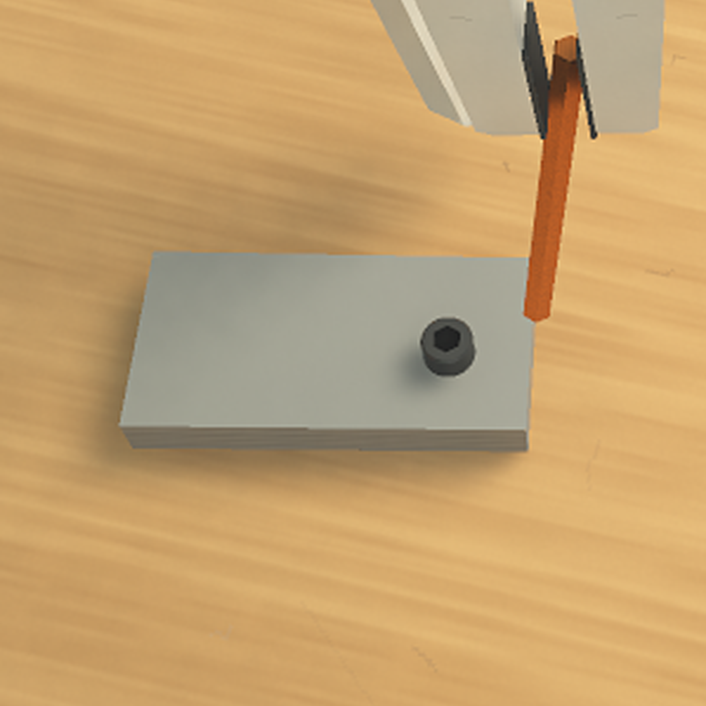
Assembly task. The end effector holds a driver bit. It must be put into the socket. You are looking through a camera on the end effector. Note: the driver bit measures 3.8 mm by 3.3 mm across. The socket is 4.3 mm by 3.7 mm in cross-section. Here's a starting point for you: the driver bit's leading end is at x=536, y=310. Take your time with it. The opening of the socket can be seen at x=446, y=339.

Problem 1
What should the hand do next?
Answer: Tilt the driver bit's upper end 6 degrees left, pivoting on its tip. Move the driver bit 12 mm left and 9 mm to the far side. Then slide it straight in.
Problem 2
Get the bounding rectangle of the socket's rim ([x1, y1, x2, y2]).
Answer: [432, 326, 460, 352]
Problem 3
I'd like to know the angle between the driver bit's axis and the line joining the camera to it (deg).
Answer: 29 degrees
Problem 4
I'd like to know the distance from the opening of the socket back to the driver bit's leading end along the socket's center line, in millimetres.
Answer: 22 mm
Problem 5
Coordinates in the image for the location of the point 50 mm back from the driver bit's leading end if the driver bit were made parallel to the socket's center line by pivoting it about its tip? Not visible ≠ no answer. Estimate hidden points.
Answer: x=517, y=88
